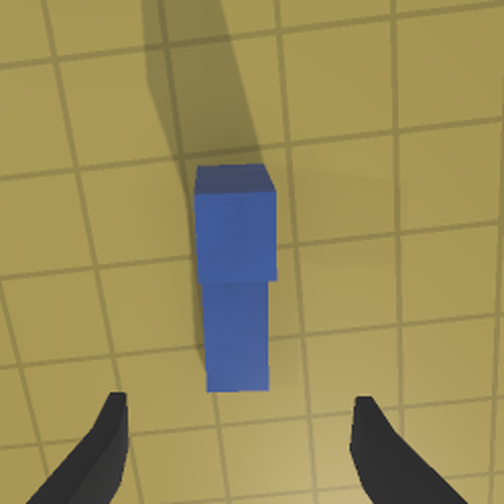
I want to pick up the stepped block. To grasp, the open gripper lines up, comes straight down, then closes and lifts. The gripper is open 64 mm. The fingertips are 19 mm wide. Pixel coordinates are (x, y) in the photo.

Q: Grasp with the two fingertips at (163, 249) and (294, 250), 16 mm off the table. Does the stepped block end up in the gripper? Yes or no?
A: Yes
